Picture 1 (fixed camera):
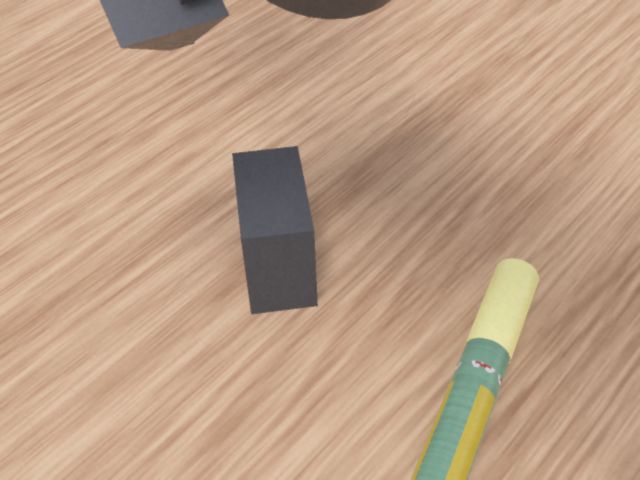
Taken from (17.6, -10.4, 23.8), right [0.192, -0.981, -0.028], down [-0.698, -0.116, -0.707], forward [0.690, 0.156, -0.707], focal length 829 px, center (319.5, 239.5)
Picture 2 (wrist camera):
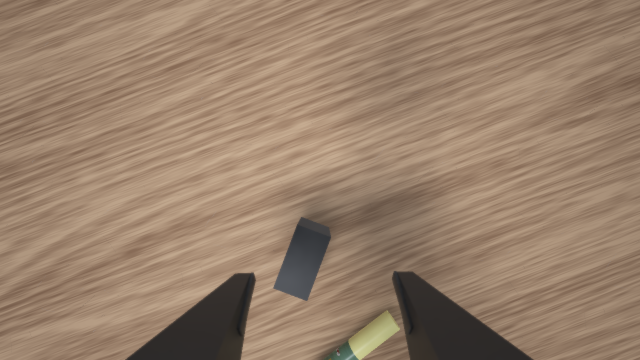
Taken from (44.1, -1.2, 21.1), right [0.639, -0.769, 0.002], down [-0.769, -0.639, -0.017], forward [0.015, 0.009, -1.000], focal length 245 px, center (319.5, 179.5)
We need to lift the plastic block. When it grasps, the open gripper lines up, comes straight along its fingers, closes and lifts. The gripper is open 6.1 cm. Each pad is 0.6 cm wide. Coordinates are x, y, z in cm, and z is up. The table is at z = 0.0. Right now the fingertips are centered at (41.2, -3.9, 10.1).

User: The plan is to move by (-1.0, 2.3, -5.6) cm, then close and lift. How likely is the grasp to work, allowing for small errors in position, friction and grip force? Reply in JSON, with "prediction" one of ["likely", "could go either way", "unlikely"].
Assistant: {"prediction": "unlikely"}
